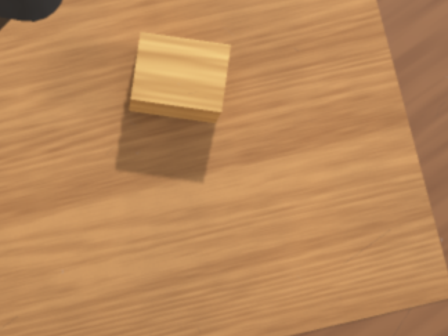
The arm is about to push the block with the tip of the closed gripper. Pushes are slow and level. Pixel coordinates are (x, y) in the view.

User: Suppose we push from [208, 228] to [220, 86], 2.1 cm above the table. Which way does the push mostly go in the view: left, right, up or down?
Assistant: up

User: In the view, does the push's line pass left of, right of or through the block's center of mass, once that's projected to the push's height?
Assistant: Right of it

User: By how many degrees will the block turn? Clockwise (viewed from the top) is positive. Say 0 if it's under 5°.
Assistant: -34
